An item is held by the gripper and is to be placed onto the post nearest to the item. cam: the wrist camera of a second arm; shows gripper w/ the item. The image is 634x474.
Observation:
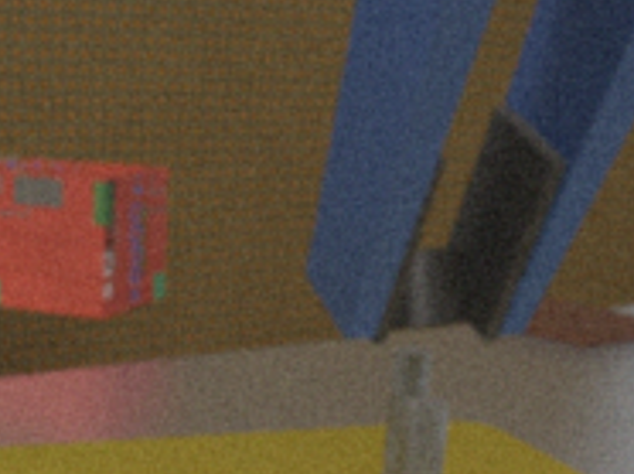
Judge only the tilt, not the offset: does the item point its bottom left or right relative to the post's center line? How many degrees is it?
9 degrees right
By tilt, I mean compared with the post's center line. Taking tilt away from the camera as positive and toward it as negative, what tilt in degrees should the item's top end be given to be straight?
-12°
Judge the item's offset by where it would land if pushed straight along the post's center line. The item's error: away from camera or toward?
Away from the camera.
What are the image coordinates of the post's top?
[426, 402]
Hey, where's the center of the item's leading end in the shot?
[413, 328]
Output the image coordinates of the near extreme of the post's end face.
[426, 408]
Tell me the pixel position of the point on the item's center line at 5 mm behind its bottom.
[410, 291]
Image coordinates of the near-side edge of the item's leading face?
[411, 328]
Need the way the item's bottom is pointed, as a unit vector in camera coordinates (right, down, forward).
[0.09, 0.99, 0.09]
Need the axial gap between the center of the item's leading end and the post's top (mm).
9.1
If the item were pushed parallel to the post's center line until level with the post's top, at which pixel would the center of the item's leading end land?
[407, 394]
